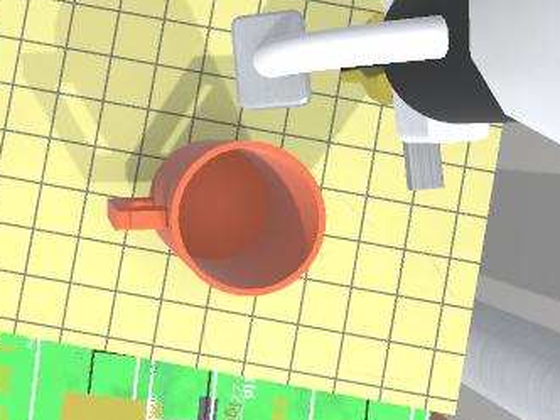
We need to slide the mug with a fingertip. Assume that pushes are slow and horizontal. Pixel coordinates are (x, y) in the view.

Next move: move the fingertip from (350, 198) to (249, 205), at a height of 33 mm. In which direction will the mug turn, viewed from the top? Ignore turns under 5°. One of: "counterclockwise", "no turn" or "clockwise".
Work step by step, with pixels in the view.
In the view, it goes mostly left.
The center of mass is at (214, 208).
The push's line passes through the center of mass.
Pushing left, through the center of mass, slides it with almost no turn.
Answer: no turn
